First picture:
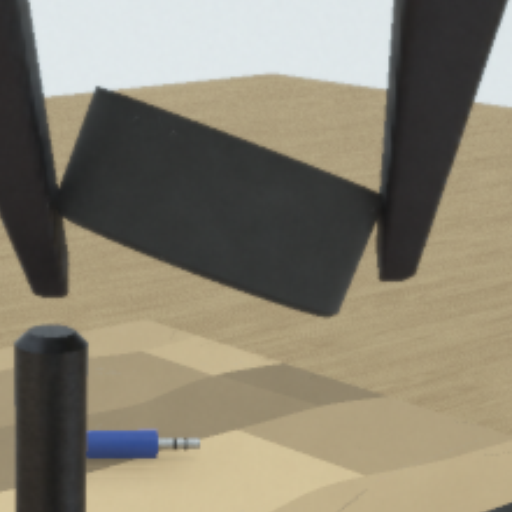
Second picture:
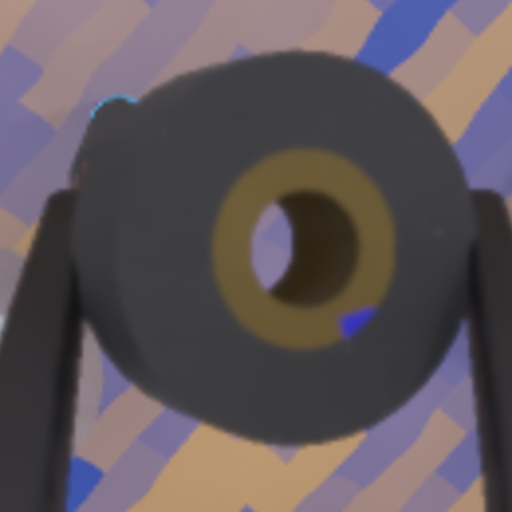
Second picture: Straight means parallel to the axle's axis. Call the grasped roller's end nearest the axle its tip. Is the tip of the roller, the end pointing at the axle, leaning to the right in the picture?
No
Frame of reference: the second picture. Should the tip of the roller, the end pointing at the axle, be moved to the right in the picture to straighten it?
Yes
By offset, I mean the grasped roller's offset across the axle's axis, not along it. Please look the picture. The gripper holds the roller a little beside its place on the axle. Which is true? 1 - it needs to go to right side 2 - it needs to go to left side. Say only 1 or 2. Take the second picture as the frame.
2
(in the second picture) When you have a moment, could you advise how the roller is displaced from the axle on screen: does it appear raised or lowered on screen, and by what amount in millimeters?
Raised, 4.4 mm
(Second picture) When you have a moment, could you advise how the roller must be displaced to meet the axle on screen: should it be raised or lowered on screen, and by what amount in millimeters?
Lowered, 4.4 mm
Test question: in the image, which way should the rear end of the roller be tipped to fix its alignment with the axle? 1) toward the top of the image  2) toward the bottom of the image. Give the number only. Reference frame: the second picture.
2
